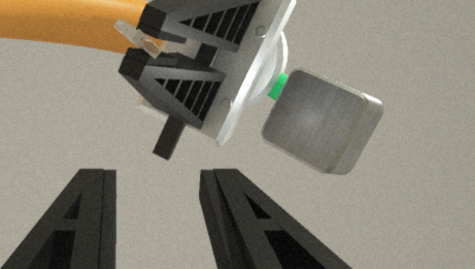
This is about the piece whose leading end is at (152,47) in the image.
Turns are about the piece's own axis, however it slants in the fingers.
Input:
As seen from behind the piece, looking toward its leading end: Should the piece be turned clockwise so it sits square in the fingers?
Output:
yes
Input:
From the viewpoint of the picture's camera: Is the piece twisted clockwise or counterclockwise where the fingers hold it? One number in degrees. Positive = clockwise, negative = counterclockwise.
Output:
18
